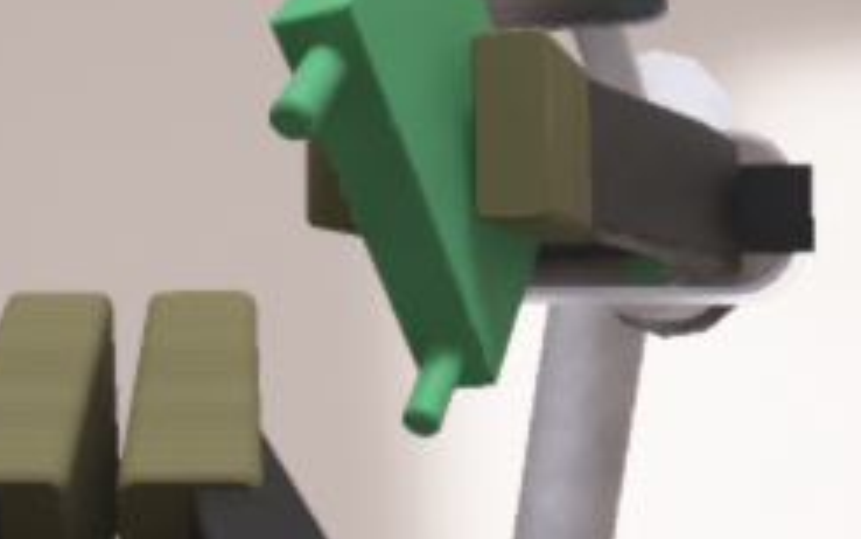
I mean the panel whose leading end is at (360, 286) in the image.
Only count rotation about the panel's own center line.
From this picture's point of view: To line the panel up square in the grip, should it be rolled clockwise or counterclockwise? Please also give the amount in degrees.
Clockwise, 6°
